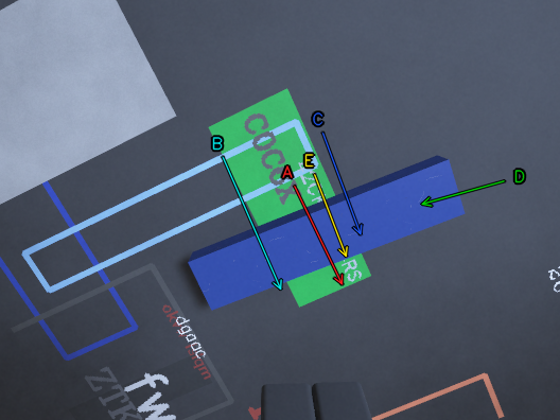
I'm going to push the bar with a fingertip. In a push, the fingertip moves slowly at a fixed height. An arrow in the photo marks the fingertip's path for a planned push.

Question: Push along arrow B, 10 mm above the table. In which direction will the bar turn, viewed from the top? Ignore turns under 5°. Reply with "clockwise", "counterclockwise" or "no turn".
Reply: counterclockwise

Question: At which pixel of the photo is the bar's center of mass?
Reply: (323, 233)

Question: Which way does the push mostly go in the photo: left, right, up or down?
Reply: down
